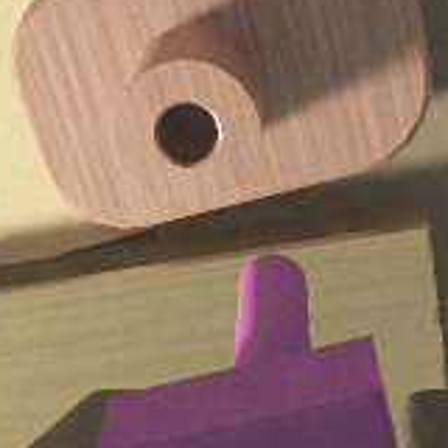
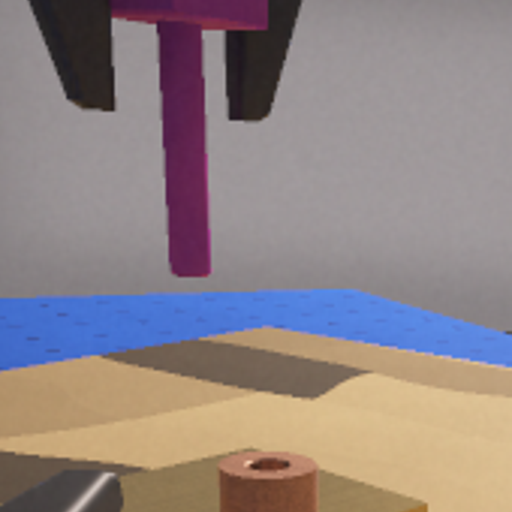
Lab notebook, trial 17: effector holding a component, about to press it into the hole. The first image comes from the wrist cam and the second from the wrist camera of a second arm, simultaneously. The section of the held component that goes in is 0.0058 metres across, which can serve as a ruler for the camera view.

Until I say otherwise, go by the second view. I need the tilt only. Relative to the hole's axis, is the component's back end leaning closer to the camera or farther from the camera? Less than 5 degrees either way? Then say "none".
none
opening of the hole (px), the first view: [187, 134]
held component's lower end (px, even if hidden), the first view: [273, 283]
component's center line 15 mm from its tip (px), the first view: [273, 356]
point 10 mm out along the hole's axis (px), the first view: [181, 162]
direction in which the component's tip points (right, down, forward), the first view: [0.00, -0.50, 0.87]
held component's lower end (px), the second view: [191, 275]
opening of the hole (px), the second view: [268, 464]
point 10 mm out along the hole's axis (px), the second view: [267, 401]
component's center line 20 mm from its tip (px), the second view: [184, 127]
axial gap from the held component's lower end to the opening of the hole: 28.7 mm
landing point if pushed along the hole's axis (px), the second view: [199, 464]
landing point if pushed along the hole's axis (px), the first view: [274, 183]
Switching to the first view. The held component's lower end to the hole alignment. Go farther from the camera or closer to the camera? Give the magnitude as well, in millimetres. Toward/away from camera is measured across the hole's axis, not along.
4.0 mm closer
